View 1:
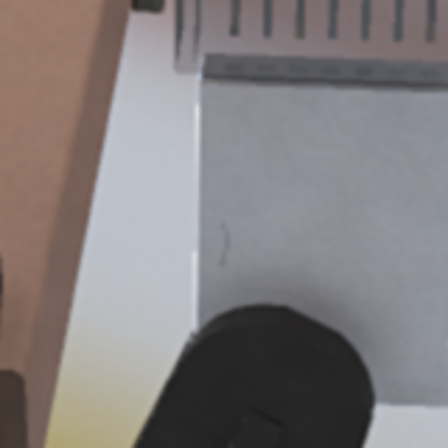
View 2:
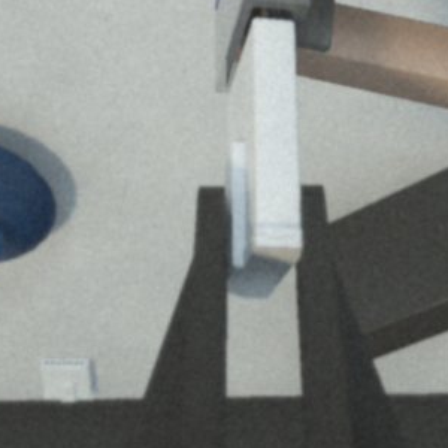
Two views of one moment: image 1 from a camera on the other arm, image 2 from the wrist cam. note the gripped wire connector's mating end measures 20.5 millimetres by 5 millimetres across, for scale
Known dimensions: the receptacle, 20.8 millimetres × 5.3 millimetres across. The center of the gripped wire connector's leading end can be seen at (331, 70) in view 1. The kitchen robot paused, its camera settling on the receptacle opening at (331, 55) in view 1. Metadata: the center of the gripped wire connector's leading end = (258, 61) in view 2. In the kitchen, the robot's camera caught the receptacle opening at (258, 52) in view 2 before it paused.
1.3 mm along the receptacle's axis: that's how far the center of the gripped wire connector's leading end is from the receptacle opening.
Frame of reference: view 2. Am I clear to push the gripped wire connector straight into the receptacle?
Yes. It's lined up and straight, so guide it straight in.

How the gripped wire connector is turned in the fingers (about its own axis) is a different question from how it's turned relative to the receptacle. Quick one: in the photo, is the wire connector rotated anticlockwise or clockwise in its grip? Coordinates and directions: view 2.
It's rotated clockwise in its grip.

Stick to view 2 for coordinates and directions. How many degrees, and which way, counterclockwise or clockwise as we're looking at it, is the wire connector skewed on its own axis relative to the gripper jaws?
11 degrees clockwise
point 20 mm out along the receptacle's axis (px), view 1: (324, 279)
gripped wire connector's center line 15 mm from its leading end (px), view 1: (325, 239)
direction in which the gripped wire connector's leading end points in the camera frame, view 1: [0.03, -0.94, -0.34]
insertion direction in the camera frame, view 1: [0.03, -0.94, -0.34]
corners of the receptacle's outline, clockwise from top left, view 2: (252, 6), (296, 10), (263, 91), (225, 88)
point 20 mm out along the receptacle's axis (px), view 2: (260, 196)
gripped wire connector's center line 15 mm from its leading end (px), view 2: (260, 168)
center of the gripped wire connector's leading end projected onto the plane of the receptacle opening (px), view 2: (258, 52)
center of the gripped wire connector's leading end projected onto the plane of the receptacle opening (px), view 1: (331, 55)
